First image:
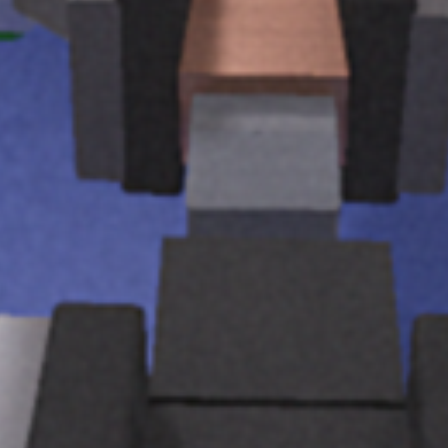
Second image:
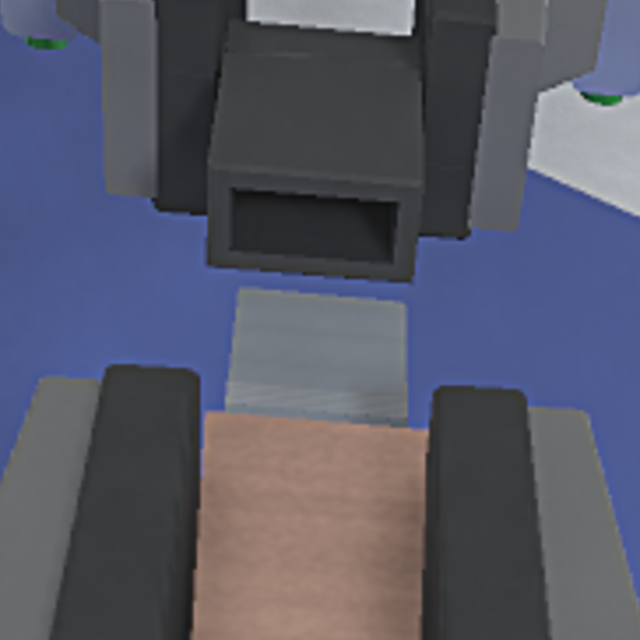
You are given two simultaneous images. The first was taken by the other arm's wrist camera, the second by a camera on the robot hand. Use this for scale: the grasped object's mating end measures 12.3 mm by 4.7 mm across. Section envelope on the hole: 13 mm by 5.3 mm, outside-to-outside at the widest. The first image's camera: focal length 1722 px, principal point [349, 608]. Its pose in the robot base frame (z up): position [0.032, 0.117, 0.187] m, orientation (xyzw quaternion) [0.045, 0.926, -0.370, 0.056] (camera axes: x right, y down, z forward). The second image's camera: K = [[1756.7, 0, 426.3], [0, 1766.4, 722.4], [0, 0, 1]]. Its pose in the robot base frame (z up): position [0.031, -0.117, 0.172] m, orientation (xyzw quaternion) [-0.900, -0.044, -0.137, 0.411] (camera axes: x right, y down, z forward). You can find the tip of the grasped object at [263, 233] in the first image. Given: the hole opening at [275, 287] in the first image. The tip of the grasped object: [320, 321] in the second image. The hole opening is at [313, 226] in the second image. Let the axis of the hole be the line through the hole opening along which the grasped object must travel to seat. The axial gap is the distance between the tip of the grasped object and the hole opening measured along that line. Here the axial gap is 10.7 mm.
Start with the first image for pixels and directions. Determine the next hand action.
Move the grasped object 1.0 mm right and 1.7 mm towards the camera. Then slide it straight in.

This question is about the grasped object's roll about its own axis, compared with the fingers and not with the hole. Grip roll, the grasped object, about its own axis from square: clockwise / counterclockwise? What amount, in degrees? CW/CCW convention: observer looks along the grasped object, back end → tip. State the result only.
2° clockwise
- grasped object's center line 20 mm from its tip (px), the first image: [263, 114]
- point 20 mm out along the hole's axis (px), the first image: [275, 155]
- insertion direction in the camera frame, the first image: [0.03, 0.68, -0.73]
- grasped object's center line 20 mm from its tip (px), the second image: [312, 483]
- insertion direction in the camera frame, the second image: [-0.02, -0.70, 0.72]
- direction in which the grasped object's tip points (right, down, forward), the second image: [-0.02, -0.70, 0.72]
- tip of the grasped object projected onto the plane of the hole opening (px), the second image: [323, 248]
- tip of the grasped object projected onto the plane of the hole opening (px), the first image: [262, 307]

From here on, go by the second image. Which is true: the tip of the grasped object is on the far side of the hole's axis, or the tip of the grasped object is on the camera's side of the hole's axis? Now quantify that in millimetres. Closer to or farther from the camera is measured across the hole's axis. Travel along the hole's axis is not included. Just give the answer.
1.8 mm to the far side

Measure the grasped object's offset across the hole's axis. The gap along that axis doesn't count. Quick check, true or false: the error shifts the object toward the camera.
False
